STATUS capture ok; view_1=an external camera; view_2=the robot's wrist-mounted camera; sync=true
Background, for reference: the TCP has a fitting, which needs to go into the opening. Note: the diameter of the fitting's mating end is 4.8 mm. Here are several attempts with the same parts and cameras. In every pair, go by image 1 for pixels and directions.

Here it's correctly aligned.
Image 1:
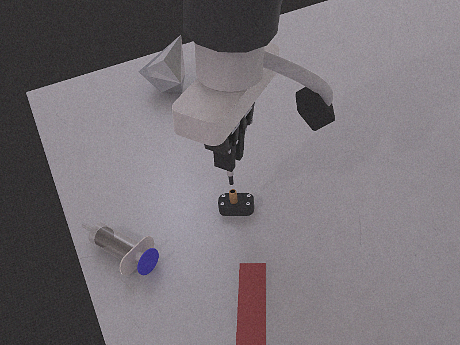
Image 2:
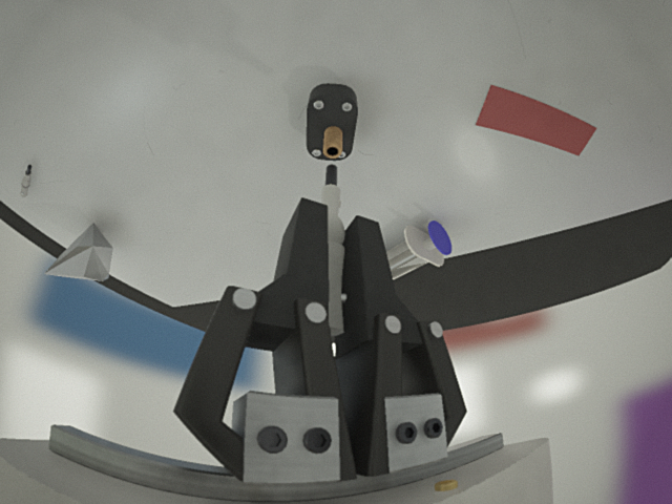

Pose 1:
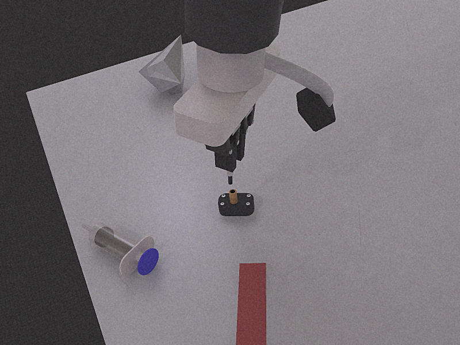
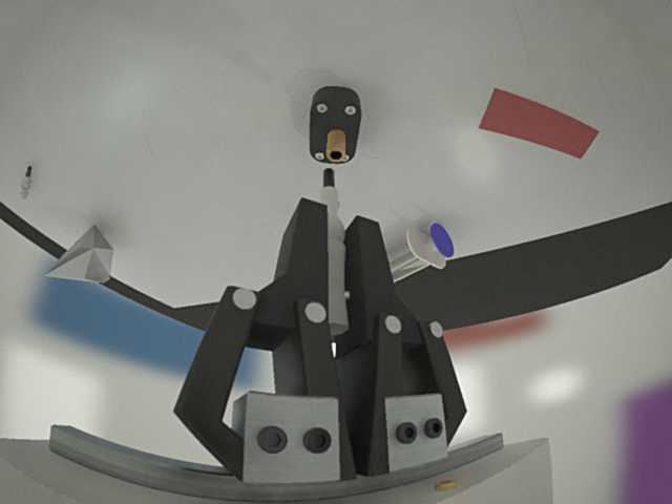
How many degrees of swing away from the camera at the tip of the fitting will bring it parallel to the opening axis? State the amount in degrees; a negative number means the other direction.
-2.7
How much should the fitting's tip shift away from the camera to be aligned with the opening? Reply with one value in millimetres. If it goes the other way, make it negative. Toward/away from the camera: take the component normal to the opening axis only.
-3.0
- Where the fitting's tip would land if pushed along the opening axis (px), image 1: (231, 189)

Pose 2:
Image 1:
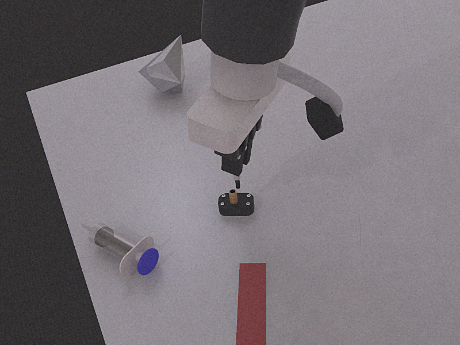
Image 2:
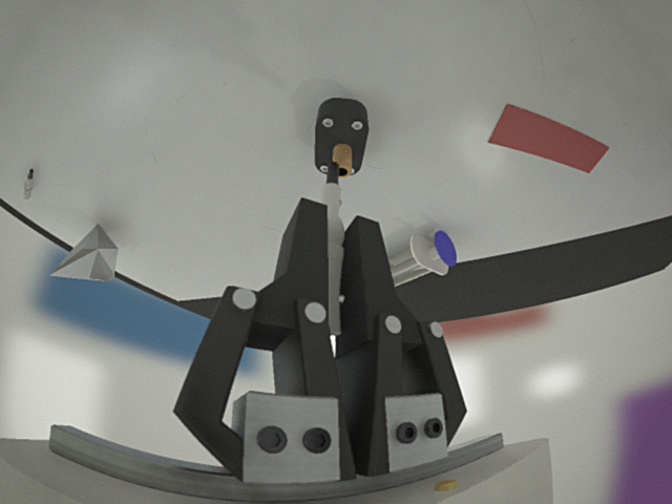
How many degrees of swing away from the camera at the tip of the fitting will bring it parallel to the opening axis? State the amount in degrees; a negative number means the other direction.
0.0
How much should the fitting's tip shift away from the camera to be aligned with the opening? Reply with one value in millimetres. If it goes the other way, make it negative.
-2.8
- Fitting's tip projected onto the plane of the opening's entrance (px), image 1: (238, 189)
